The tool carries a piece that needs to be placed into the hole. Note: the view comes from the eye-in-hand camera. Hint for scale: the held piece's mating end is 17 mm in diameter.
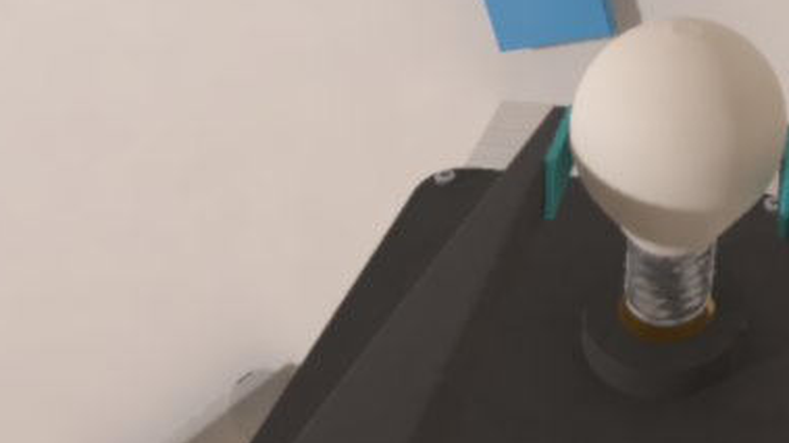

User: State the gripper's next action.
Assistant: It's lined up and straight, so guide it straight in.
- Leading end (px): (667, 295)
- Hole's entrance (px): (665, 305)
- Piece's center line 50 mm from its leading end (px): (684, 72)
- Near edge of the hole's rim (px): (662, 343)
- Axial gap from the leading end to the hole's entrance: 1.9 mm
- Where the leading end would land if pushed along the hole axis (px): (667, 303)
